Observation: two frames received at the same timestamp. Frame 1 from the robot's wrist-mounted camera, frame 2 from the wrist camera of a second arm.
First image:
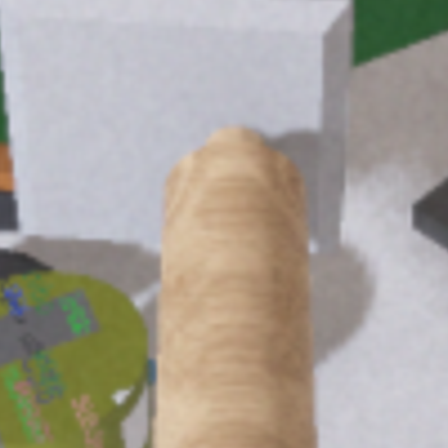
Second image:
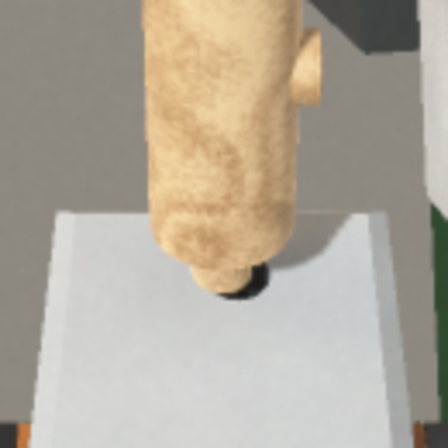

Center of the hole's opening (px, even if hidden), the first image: (235, 155)
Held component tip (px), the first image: (234, 146)
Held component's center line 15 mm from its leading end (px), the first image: (235, 283)
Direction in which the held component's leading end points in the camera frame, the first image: [-0.02, -0.65, 0.76]
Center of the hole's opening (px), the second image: (237, 275)
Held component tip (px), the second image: (221, 273)
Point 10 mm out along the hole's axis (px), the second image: (238, 185)
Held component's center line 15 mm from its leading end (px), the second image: (222, 120)
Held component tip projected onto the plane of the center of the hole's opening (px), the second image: (221, 275)
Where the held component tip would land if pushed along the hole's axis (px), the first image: (235, 144)
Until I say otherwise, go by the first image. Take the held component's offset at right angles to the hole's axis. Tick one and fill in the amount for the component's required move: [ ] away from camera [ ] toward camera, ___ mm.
Away from camera, 1.2 mm
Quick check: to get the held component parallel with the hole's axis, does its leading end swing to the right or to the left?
Right
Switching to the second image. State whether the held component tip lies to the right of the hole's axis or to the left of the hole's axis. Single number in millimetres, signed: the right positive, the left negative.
-1.2
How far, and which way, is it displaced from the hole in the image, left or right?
1.2 mm left
